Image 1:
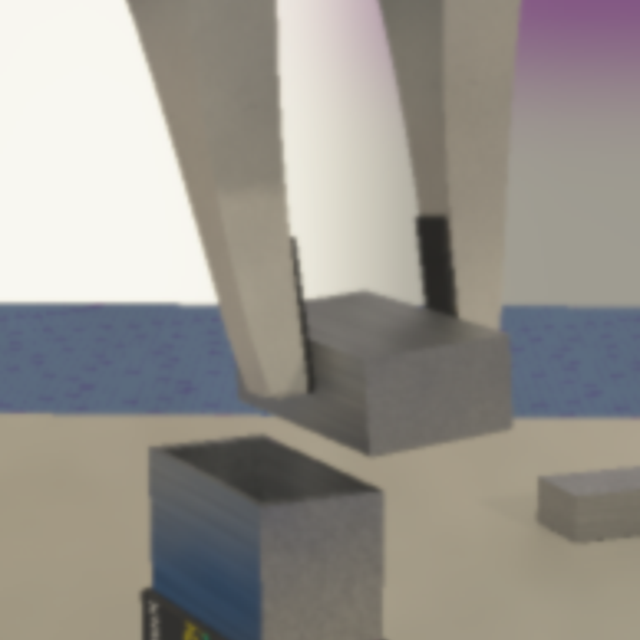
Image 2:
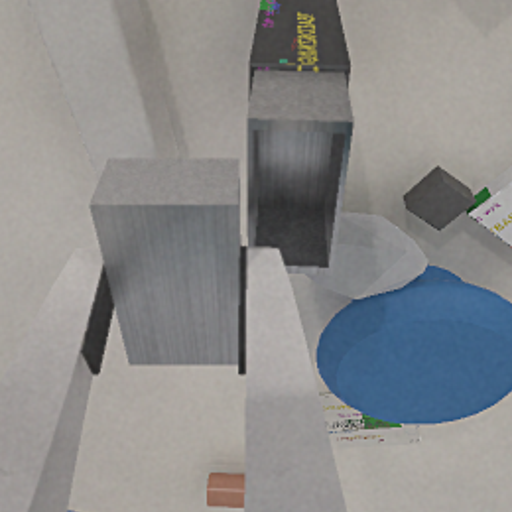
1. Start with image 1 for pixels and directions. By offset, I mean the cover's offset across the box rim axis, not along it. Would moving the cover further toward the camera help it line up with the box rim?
Yes
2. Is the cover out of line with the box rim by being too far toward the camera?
No
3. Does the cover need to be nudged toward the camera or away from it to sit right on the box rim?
Toward it
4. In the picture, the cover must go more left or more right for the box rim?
More left
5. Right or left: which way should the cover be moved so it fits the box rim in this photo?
left
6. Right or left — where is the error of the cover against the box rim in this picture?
Right
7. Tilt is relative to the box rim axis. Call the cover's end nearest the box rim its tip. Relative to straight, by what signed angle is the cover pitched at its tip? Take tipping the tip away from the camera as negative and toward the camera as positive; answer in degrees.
-2°
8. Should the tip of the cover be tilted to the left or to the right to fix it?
The tip should be tilted to the left.
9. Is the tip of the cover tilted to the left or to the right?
The tip is tilted to the right.
